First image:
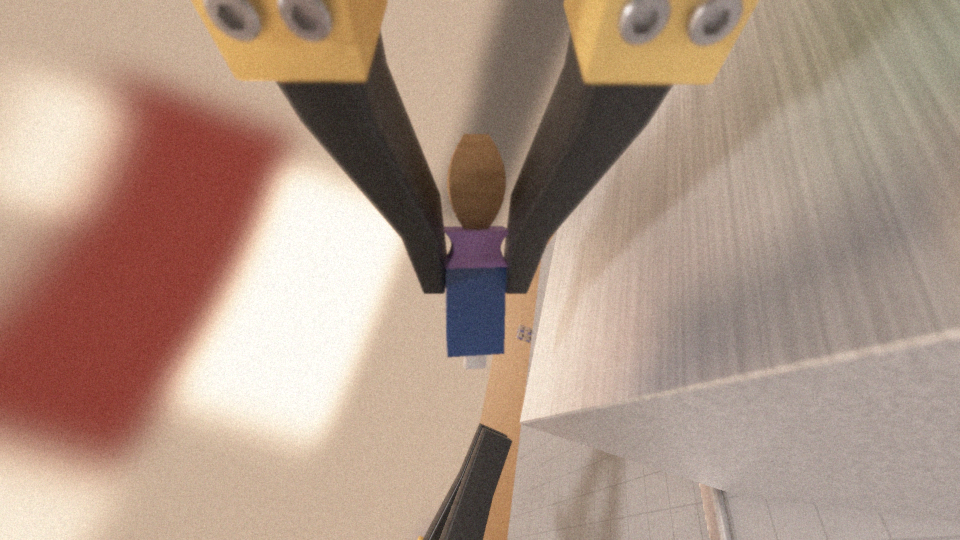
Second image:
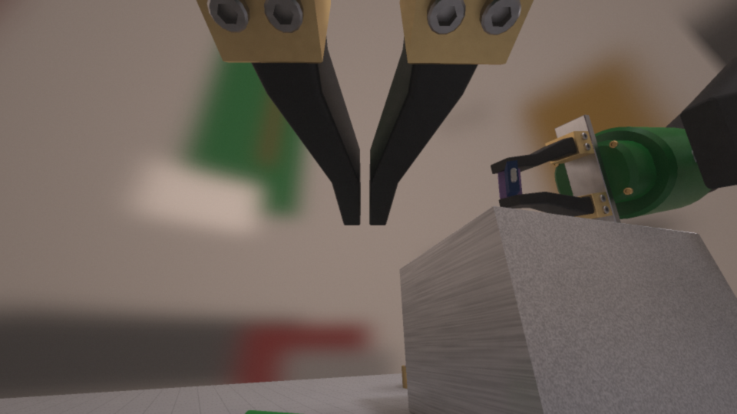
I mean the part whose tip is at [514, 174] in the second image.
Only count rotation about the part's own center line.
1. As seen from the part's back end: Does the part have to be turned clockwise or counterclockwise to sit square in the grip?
clockwise
